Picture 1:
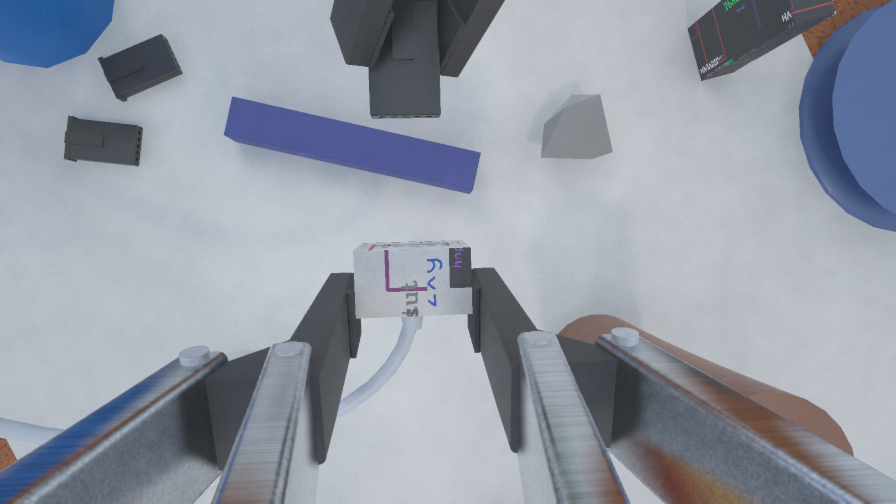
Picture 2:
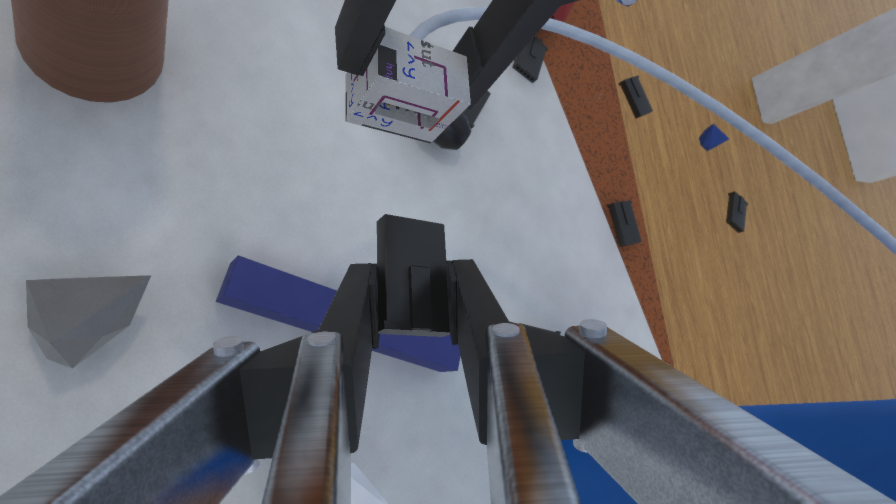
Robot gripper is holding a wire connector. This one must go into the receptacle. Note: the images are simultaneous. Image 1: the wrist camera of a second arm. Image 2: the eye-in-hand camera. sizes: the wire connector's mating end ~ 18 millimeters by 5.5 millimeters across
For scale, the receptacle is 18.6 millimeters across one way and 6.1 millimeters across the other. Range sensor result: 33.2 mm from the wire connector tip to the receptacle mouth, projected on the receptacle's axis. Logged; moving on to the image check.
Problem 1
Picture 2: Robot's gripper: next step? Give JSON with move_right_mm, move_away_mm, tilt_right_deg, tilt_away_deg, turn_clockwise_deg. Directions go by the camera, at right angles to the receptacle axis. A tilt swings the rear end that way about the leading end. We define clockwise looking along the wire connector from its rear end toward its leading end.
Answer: {"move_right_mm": 0.1, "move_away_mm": -0.2, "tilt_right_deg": 0, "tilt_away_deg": 0, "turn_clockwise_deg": 0}
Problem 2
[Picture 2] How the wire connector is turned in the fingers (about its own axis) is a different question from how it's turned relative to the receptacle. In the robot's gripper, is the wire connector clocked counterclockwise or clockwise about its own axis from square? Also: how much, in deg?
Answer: Clockwise, 28 degrees
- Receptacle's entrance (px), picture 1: (409, 244)
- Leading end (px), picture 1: (405, 116)
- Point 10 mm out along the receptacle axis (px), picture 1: (408, 206)
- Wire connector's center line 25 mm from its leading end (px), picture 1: (402, 16)
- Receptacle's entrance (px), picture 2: (407, 116)
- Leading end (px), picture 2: (411, 222)
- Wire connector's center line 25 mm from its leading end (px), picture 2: (414, 313)
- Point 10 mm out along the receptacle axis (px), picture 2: (408, 146)
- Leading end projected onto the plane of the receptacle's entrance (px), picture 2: (406, 116)
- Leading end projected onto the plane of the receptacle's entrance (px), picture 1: (410, 244)
